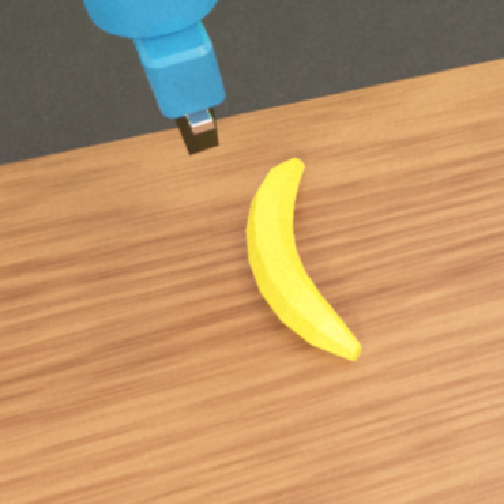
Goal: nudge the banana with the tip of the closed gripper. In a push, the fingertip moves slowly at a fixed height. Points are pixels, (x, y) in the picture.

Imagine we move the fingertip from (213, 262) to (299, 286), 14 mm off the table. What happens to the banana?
It slides, and turns counterclockwise by about 20° (seen from above).
